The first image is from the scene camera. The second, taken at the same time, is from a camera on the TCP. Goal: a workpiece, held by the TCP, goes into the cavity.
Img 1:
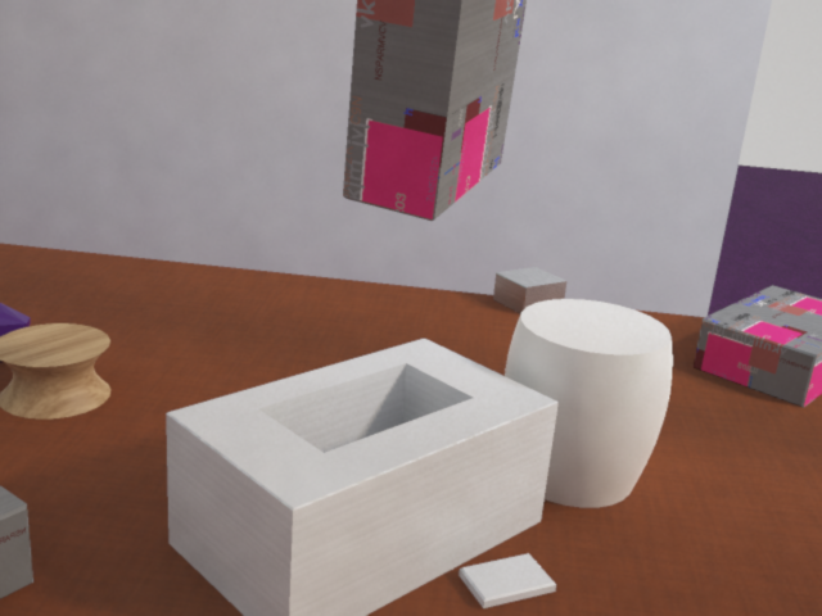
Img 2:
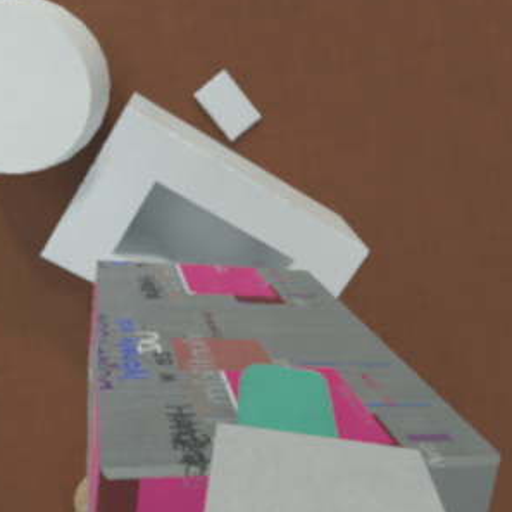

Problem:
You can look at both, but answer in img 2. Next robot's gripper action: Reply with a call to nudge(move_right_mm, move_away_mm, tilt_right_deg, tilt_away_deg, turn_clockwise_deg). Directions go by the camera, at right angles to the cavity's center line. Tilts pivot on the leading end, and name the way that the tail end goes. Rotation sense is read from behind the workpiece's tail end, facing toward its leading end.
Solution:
nudge(3.1, 11.5, -7, 3, 24)
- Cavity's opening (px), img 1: [369, 403]
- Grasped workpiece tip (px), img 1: [427, 181]
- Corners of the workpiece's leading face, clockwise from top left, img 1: [347, 199], [423, 148], [496, 166], [431, 221]
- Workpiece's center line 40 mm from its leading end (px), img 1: [444, 35]
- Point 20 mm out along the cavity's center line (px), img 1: [373, 342]
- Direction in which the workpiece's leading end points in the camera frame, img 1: [-0.10, 0.88, 0.47]
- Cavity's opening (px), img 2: [205, 257]
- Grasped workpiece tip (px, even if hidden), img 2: [200, 312]
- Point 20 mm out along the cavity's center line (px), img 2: [207, 278]
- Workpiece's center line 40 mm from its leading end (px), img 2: [233, 388]
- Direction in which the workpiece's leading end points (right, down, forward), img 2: [-0.24, -0.22, 0.95]
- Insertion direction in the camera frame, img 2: [-0.11, -0.29, 0.95]
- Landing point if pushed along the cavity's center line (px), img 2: [193, 228]
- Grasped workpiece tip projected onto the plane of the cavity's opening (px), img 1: [408, 404]
